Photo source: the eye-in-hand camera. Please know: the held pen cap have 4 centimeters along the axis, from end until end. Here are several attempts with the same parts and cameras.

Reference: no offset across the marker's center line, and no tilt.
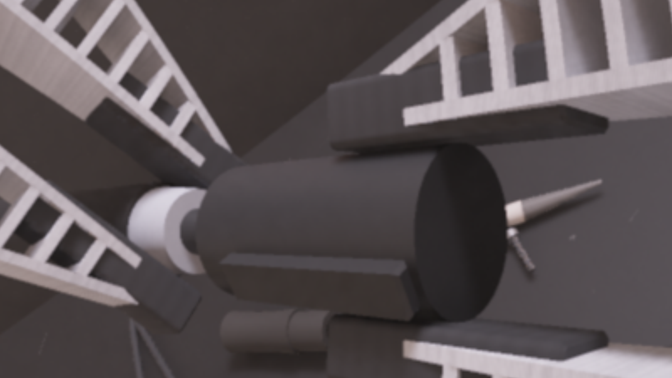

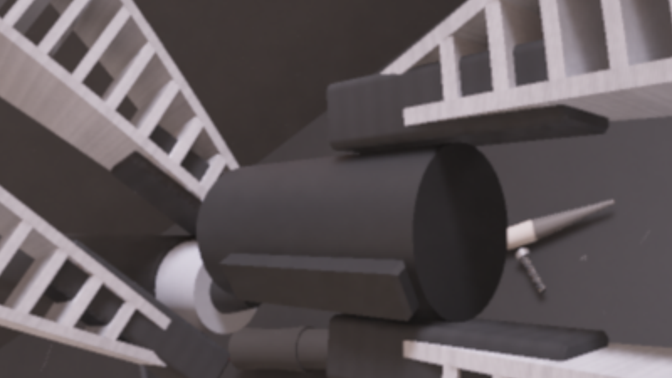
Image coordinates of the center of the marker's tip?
(254, 293)

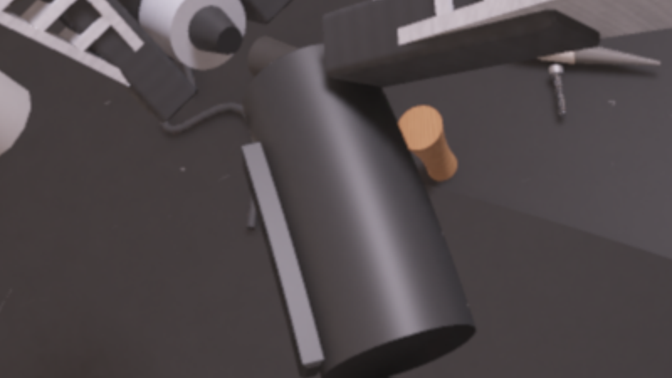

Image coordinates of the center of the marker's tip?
(230, 40)

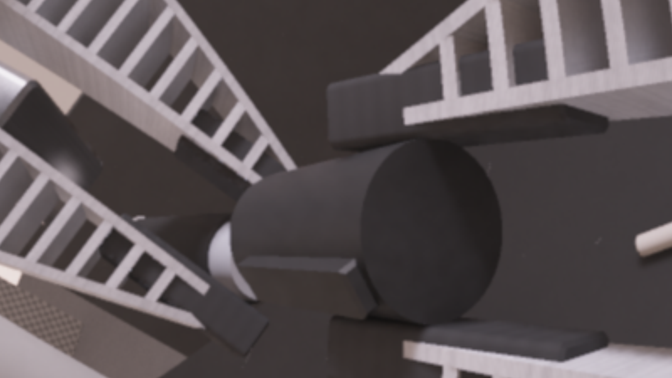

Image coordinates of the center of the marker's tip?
(281, 262)
